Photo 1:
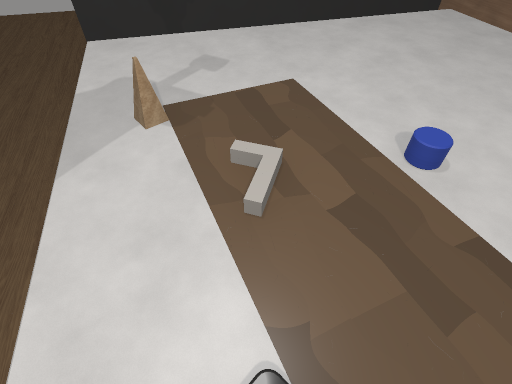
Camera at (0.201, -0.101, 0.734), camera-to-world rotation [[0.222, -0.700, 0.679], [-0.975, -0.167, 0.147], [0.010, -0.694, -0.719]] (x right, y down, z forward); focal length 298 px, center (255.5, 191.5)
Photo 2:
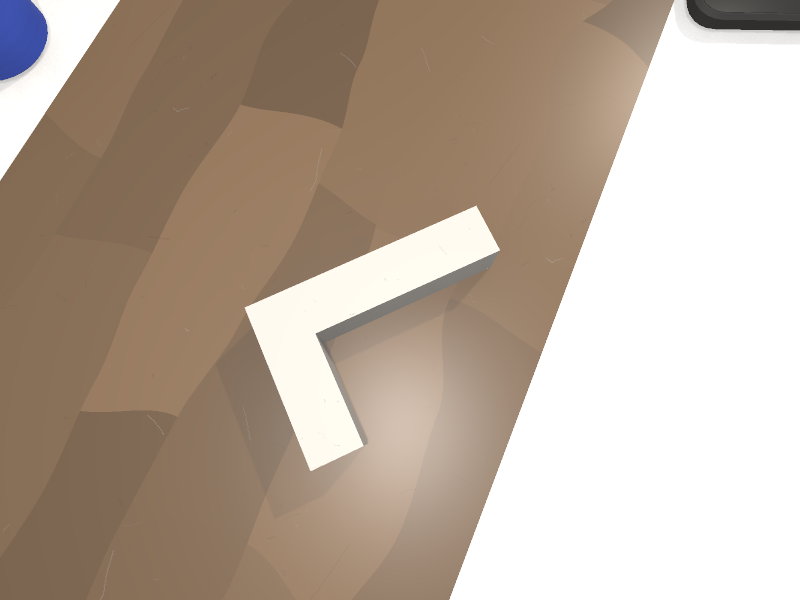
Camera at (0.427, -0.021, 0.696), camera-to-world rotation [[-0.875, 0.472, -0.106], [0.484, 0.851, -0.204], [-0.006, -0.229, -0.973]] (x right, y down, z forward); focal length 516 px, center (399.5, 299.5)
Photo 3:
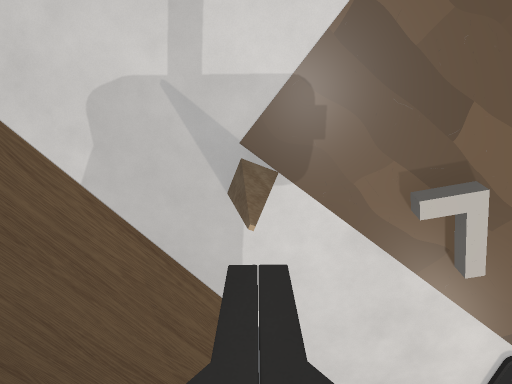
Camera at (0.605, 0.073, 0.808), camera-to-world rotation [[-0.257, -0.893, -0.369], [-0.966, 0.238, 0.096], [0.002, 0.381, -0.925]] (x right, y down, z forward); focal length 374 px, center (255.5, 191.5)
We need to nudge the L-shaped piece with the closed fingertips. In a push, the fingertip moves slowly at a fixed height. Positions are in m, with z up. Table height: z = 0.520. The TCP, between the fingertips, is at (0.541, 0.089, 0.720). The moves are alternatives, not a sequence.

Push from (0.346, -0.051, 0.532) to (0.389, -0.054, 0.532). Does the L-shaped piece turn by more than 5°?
No.

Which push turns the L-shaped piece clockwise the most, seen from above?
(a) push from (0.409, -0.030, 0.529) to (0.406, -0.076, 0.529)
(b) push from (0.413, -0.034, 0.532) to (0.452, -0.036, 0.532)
(b)

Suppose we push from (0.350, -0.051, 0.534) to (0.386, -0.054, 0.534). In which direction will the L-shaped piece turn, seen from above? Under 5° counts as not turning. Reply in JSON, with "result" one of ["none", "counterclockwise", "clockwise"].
{"result": "none"}

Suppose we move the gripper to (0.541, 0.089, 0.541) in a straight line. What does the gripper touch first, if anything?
Nothing

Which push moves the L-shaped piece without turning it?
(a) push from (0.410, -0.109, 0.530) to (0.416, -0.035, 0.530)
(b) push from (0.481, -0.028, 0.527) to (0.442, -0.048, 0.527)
(b)

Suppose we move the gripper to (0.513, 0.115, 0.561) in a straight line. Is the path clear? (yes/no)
no

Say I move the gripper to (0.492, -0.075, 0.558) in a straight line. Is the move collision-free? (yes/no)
yes

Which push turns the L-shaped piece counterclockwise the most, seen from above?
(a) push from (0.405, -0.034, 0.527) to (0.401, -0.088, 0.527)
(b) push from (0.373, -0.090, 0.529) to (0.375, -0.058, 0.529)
(a)

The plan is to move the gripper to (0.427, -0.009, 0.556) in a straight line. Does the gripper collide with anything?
No
